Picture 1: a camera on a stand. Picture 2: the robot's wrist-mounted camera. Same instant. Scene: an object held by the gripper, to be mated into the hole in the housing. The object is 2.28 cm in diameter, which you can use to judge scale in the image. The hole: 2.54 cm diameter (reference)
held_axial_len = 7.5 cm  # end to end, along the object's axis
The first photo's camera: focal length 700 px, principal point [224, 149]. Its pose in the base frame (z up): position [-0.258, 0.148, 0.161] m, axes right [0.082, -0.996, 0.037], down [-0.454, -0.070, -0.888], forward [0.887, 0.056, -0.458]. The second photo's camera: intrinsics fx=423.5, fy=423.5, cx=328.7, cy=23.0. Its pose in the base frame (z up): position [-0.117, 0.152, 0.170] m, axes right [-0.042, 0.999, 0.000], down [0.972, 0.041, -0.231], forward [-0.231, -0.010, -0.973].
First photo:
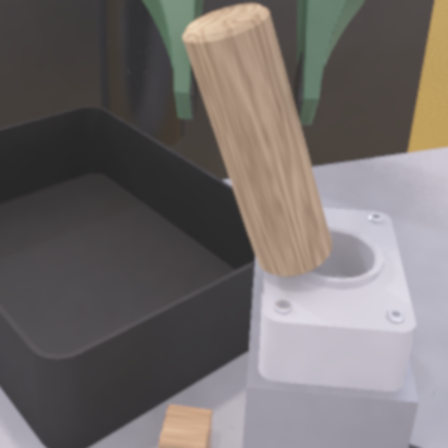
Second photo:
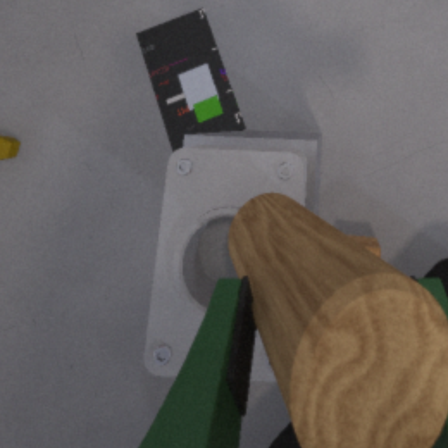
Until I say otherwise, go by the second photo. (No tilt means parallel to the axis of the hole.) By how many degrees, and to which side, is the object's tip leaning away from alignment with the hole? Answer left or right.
19 degrees, left

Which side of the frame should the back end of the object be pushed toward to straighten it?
Left

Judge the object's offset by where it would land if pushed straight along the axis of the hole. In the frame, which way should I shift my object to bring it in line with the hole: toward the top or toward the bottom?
bottom

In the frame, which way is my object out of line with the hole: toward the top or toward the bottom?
top

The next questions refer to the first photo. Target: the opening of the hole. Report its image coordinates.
[334, 251]

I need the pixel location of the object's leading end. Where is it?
[295, 254]

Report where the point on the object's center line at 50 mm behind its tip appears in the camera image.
[250, 106]

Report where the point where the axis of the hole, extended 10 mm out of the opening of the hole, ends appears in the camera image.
[337, 224]

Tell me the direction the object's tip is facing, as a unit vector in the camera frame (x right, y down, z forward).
[0.29, 0.86, 0.43]

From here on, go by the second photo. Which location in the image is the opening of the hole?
[225, 264]

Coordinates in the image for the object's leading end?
[268, 234]

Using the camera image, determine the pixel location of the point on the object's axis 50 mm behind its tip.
[321, 302]

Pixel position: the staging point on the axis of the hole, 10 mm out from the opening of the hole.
[216, 276]

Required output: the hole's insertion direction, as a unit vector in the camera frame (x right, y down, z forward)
[0.00, 0.23, 0.97]

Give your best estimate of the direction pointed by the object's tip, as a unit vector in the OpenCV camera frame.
[-0.32, 0.22, 0.92]

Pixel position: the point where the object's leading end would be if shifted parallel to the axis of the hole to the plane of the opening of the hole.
[270, 230]

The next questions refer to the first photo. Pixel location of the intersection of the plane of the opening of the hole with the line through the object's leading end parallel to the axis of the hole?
[294, 266]

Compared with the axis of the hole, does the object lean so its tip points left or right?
right

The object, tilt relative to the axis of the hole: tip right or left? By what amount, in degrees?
right, 18 deg
